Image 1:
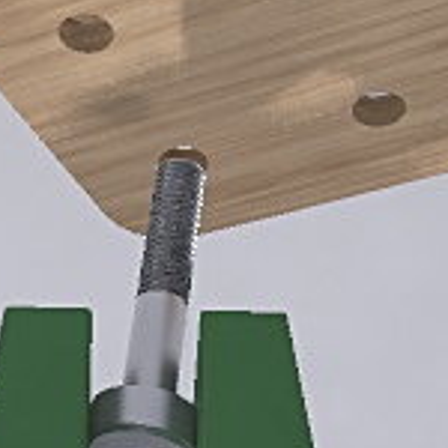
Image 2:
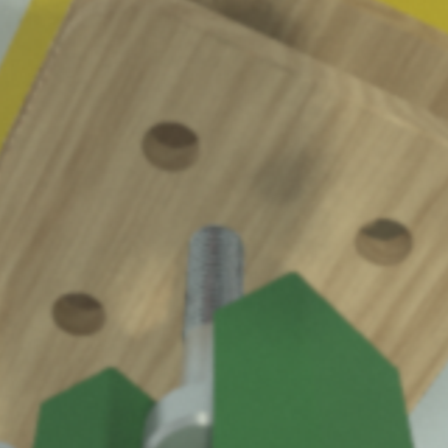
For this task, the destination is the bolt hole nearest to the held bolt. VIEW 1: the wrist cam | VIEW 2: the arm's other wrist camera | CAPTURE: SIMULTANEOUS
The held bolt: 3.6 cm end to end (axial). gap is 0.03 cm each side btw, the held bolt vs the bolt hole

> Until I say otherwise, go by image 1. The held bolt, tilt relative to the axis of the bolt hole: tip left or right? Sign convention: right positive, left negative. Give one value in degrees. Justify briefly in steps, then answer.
Tip at (181, 172)
30 mm back along its center line: (147, 403)
If it were straight, that would be at (175, 403)
The difference has a component of 28.5 px left
At about 9.68 px/mm, that's 28.5 / 9.68 = 2.9 mm
Its tail end leans asin(2.9 / 30) = 6° that way, so its tip points right
Final answer: +6
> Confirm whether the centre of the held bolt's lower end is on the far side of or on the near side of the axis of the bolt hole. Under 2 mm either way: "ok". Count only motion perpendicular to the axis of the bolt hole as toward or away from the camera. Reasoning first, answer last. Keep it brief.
Image 1: tip at (181, 172), bolt hole at (182, 163)
Image 2: tip at (216, 246), bolt hole at (171, 147)
Let g be the gap along the axis, d the offset away from image 1's camera, and s the offset to the right in image 1
s ≈ -0.2 mm
In image 1 it looks 1.0 mm out along the axis: 0.79 g + 0.62 d = 1.0
In image 2 it looks 9.3 mm out along the axis: 0.55 g - 0.54 d + 0.64 s = 9.3
Solving: g = 8.3 mm, d = -9.0 mm
Final answer: Near side
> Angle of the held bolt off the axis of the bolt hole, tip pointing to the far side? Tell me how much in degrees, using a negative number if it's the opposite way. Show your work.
Tip at (181, 172)
30 mm back along its center line: (147, 403)
If it were straight, that would be at (175, 403)
The difference has a component of 1.9 px to the far side
At about 4.69 px/mm, that's 1.9 / 4.69 = 0.4 mm
Its tail end leans asin(0.4 / 30) = 1° that way, so its tip points to the near side
Final answer: -1
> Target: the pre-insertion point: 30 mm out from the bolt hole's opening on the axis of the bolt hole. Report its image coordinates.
(178, 373)
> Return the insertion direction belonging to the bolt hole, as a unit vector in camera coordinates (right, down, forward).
[0.04, -0.72, 0.70]
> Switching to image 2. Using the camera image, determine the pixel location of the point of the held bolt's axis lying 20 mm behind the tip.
(212, 359)
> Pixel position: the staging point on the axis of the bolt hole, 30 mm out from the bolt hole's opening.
(132, 321)
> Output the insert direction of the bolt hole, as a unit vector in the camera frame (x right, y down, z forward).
[0.09, -0.45, 0.89]
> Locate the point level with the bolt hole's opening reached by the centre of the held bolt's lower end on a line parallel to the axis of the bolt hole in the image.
(223, 201)
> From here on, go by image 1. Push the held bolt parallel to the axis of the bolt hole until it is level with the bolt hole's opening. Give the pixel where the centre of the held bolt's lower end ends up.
(182, 118)
